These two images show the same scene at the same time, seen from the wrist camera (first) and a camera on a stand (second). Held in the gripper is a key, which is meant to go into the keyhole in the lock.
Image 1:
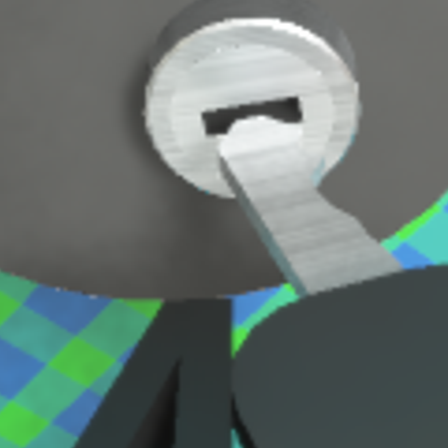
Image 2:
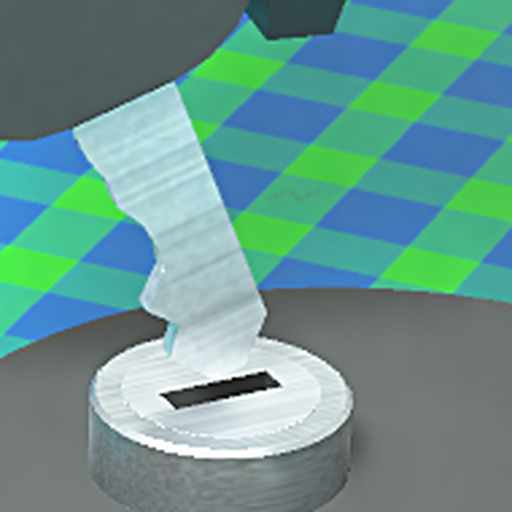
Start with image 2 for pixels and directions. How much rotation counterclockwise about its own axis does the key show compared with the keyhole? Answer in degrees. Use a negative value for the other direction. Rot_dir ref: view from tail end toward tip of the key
-11

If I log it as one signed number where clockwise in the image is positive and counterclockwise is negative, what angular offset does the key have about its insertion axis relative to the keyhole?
11°

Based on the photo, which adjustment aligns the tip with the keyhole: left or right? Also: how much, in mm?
Left, 0.2 mm

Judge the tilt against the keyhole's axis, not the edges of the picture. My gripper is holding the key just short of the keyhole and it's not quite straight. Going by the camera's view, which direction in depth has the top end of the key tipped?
Toward the camera

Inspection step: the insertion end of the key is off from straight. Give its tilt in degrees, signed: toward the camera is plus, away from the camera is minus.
-5°

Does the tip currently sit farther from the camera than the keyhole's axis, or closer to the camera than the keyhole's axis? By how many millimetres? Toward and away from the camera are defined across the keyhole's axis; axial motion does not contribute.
0.0 mm

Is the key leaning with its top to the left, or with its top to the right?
Top to the left

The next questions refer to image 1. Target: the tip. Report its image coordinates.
[249, 128]

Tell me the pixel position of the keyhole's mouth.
[252, 116]

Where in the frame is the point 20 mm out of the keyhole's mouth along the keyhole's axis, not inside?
[250, 264]

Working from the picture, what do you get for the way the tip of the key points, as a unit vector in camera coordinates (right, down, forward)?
[-0.37, -0.62, 0.69]

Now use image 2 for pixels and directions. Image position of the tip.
[225, 366]

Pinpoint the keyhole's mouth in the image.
[221, 390]

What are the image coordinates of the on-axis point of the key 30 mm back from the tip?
[79, 5]

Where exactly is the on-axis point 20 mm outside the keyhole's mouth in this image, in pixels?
[231, 128]

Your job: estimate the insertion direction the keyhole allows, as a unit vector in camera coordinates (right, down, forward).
[-0.03, 0.91, 0.42]

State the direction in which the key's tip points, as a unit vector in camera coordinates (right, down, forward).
[0.33, 0.82, 0.47]

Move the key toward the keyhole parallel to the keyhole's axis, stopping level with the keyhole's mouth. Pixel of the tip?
[224, 390]

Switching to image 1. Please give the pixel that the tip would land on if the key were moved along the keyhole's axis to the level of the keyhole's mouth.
[249, 115]
